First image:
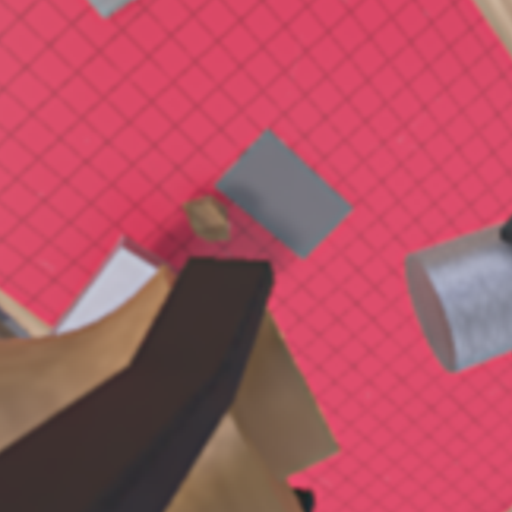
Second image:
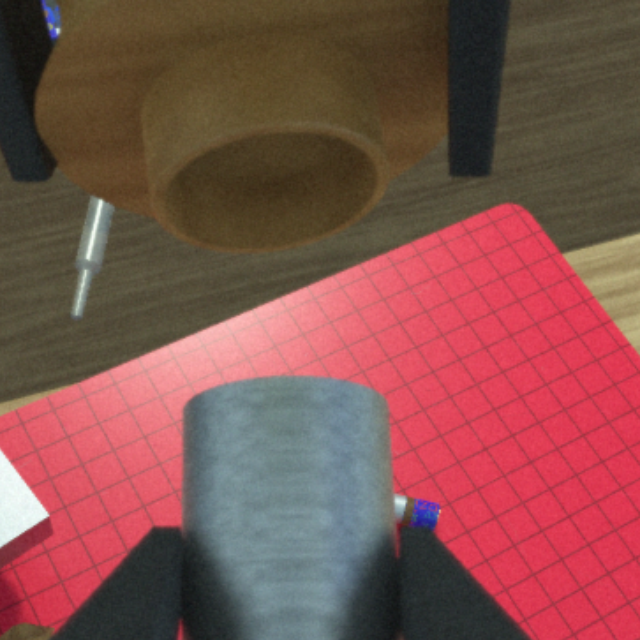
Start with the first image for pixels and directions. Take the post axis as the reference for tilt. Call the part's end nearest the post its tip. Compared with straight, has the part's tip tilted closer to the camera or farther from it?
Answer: Closer to the camera.

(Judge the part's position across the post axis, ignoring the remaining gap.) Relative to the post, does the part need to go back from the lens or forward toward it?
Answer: Back from the lens, 2.7 mm.

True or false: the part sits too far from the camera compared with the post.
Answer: False

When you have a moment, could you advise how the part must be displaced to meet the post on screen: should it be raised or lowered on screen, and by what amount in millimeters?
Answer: Raised, 2.8 mm

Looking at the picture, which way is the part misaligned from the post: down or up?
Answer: Down

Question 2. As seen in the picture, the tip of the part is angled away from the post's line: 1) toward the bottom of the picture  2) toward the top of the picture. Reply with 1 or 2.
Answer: 2

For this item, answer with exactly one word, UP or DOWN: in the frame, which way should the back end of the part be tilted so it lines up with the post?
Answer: UP
